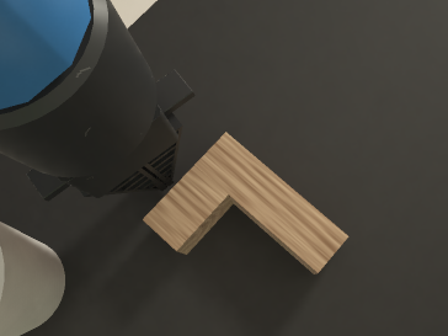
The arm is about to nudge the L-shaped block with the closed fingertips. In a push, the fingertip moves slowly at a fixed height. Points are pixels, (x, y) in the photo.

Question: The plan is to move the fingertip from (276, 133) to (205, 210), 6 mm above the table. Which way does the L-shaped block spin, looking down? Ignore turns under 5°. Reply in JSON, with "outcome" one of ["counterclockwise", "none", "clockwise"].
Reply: {"outcome": "counterclockwise"}
